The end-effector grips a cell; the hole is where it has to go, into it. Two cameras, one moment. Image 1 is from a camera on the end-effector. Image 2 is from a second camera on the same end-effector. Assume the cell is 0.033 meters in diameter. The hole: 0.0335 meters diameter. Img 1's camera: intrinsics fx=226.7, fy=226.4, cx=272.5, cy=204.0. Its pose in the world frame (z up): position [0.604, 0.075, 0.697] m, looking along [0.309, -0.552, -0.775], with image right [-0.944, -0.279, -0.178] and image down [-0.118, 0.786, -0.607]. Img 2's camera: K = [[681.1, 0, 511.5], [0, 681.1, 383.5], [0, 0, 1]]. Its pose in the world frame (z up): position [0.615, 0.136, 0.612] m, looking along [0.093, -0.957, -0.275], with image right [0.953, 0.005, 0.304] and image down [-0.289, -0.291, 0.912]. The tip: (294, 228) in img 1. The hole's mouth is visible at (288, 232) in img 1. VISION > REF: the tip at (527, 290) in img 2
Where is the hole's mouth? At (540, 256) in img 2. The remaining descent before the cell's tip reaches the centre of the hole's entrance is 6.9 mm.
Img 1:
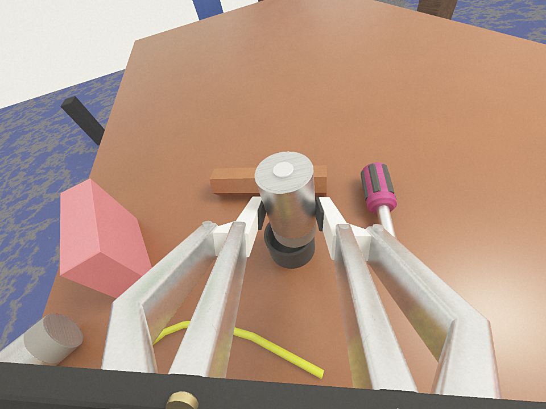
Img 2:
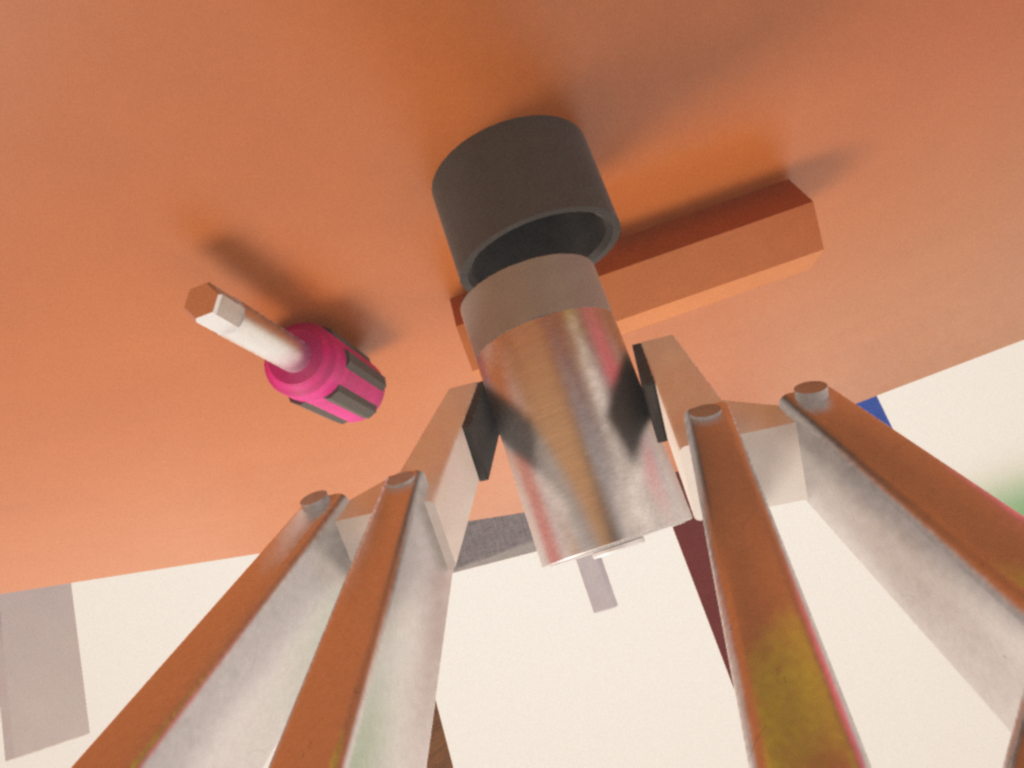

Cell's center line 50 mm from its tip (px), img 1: (285, 183)
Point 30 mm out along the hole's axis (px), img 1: (283, 210)
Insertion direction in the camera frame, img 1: [0.18, 0.61, 0.77]
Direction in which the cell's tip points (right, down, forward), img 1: [0.18, 0.61, 0.77]
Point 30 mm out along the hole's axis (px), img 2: (582, 371)
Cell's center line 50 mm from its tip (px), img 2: (599, 494)
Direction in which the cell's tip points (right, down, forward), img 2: [-0.30, -0.91, 0.28]
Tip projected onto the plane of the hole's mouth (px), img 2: (518, 265)
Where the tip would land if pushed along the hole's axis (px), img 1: (295, 232)

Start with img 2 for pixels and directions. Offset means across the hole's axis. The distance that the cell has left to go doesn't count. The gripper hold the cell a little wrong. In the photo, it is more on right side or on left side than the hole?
Left side

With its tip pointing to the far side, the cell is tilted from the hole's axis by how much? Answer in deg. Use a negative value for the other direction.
0

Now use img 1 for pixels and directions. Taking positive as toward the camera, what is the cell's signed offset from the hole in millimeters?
+1 mm

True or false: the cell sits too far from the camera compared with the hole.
False
